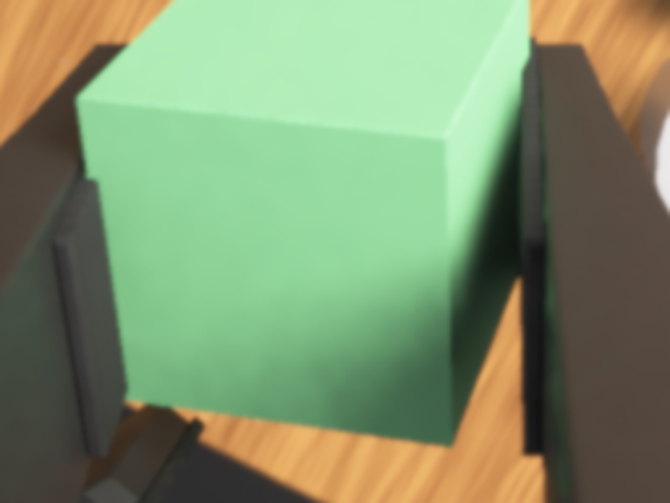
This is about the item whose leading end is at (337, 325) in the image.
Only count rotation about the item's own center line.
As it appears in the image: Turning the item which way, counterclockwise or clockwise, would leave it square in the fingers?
counterclockwise
